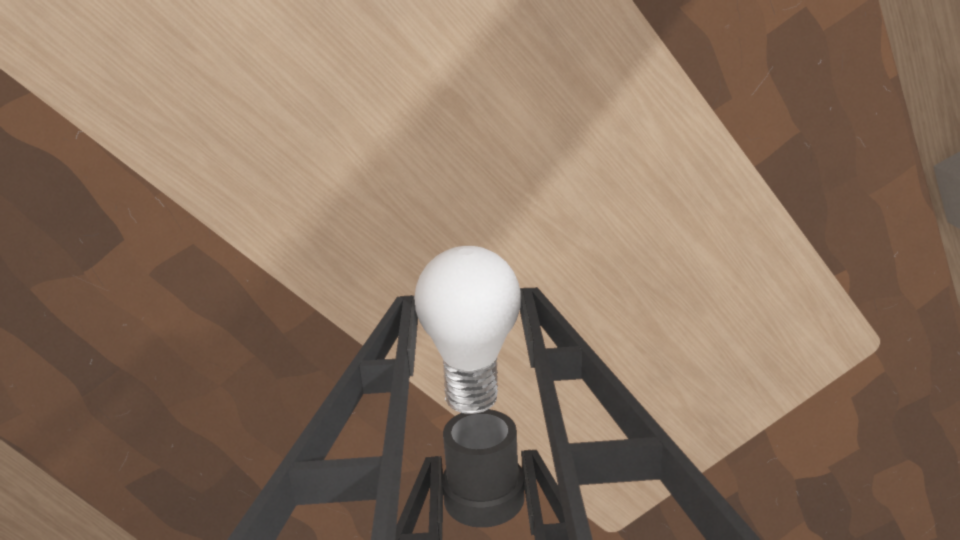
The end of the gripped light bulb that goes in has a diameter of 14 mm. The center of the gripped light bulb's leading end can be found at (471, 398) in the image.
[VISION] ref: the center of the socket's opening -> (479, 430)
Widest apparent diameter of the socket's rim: 56 px
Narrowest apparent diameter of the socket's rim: 35 px
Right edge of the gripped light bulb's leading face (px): (497, 396)
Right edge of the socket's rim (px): (507, 428)
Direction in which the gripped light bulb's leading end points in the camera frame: [0.02, 0.89, 0.46]
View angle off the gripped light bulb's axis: 52°
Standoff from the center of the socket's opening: 11.3 mm
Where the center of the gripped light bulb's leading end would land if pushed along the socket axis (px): (473, 433)
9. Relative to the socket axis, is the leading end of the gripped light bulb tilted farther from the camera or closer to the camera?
Farther
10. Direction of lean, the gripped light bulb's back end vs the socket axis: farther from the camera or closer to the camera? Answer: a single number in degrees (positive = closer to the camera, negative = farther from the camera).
+3
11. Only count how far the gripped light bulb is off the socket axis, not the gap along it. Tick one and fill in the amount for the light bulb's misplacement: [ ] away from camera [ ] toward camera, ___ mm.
Toward camera, 0.8 mm
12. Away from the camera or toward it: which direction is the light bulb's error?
Toward the camera.
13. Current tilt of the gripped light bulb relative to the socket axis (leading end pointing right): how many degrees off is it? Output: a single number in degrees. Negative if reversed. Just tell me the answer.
-2
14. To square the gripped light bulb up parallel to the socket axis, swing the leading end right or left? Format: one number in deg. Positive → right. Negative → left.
+2
